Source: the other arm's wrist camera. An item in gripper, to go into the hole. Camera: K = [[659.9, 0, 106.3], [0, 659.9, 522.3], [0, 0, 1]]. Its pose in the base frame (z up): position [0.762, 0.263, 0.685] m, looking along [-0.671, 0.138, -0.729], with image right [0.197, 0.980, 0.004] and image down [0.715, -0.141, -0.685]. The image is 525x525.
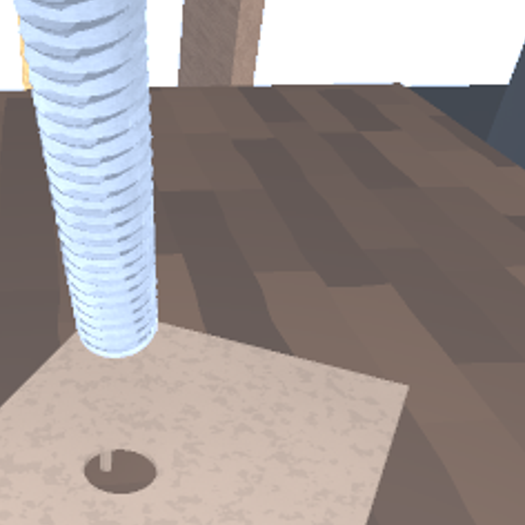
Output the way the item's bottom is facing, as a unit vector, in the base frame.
[-0.31, 0.16, -0.94]
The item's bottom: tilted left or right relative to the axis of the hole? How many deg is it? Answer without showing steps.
Right, 4.9°
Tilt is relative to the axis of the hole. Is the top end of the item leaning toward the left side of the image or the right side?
Left side
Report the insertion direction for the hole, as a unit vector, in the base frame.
[0.00, 0.00, -1.00]
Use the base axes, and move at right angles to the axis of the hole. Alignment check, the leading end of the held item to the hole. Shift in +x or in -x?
+x
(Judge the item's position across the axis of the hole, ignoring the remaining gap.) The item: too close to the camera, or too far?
Too far
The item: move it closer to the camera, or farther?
Closer
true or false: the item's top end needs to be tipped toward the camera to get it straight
false
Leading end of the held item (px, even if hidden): [117, 327]
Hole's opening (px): [120, 468]
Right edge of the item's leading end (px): [154, 326]
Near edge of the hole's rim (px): [119, 494]
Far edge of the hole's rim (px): [120, 444]
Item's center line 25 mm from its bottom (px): [108, 248]
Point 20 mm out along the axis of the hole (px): [121, 409]
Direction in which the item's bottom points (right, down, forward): [0.09, 0.40, 0.91]
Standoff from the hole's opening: 37.4 mm
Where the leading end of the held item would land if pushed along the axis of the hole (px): [115, 444]
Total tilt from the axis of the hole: 20.1°
